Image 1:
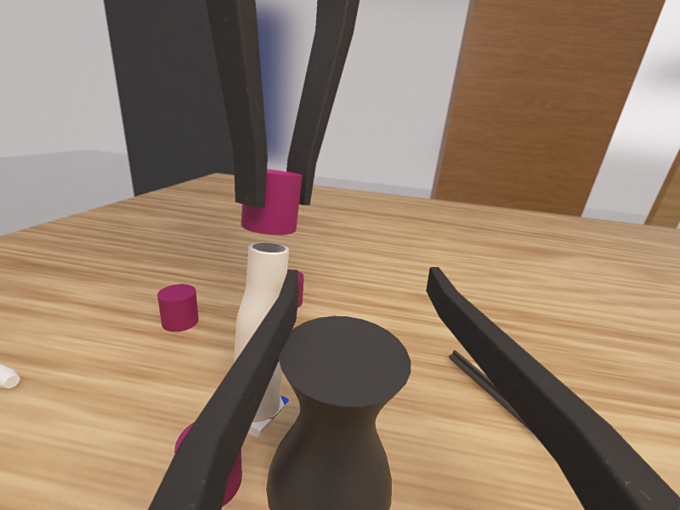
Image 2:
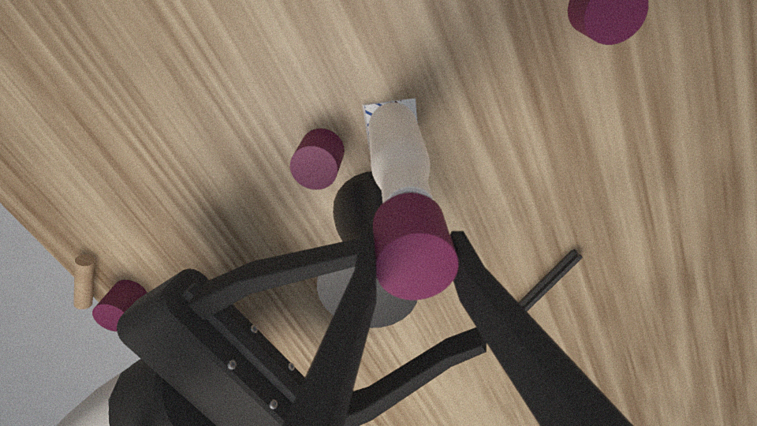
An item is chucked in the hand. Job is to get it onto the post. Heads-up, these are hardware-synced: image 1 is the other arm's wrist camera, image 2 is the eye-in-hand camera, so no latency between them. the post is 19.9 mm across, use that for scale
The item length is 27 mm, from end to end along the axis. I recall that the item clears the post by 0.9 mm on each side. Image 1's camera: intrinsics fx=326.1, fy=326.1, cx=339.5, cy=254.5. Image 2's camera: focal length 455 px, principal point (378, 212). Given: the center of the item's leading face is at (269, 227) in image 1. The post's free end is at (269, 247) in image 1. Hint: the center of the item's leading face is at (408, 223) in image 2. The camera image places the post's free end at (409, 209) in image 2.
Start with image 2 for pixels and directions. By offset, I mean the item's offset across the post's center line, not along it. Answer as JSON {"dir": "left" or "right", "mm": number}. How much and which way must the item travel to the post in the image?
{"dir": "right", "mm": 1.3}
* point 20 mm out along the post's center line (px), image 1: (272, 207)
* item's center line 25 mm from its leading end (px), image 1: (273, 175)
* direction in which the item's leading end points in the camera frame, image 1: [-0.14, 0.95, 0.29]
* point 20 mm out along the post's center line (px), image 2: (415, 238)
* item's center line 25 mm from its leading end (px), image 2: (416, 264)
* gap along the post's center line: 10.2 mm
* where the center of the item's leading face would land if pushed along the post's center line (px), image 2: (406, 210)
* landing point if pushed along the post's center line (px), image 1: (267, 247)
